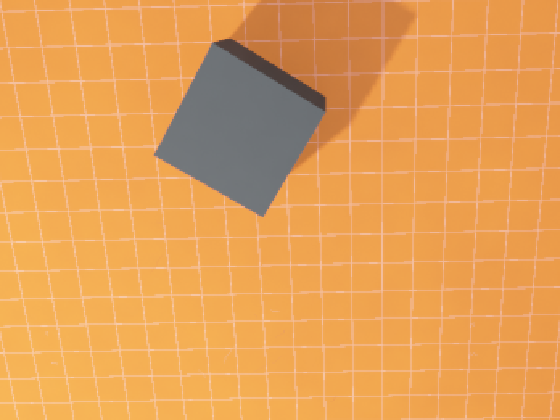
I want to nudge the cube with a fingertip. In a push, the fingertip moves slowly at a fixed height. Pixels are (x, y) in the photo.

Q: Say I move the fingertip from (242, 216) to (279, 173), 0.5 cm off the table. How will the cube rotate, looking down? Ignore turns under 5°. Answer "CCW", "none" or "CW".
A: CCW
